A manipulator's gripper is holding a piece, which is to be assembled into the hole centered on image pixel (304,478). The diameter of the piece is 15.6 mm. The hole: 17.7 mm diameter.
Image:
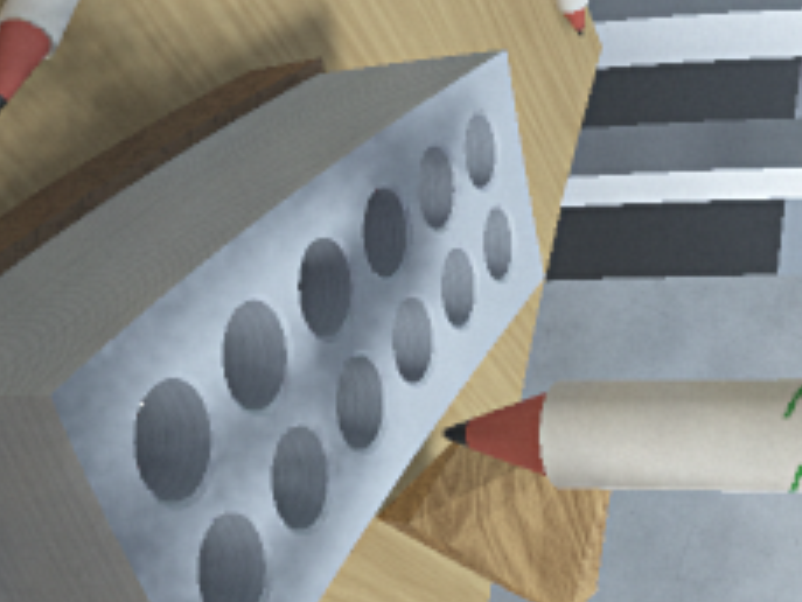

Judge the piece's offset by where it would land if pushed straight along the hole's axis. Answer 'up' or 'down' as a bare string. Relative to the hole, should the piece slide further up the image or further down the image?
down
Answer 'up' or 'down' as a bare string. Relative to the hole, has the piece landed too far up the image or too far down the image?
up
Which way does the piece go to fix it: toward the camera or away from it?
Away from the camera, 9.3 mm.
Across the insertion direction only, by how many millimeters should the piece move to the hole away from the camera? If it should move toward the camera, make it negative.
+9.3 mm
